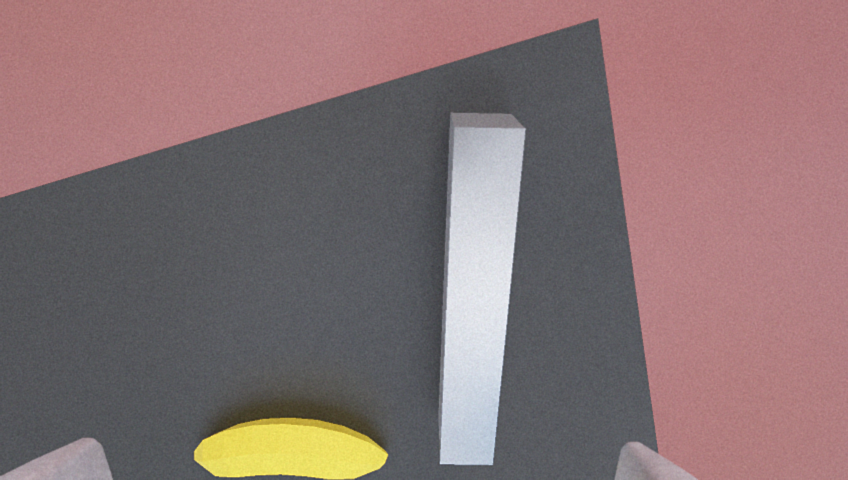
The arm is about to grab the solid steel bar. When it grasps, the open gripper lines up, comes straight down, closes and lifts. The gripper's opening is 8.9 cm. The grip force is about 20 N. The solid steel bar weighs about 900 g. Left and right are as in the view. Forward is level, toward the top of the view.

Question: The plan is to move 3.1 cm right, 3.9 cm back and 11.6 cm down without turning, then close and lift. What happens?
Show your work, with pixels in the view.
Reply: Open fingertips: (366, 311) and (579, 313)
Their height above the table: 2.4 cm
Way in: clear.
The fingers overlap it by 0.7 cm from their tips.
Width at the pads: 2.3 cm
Once gripped, the pads press on it head-on.
Weight: about 900 g
Center of mass: (473, 301), 0.1 cm horizontally from the middle of where it's gripped
The pads can hold that.
Answer: It's held firmly, and lifts cleanly.

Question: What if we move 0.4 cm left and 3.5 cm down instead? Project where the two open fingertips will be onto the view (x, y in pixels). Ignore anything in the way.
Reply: (175, 349) and (549, 352)

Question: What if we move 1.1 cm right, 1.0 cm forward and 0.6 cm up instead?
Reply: (141, 449) and (707, 453)

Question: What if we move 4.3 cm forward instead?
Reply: (34, 241) and (661, 247)

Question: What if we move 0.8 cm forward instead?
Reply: (97, 432) and (623, 436)
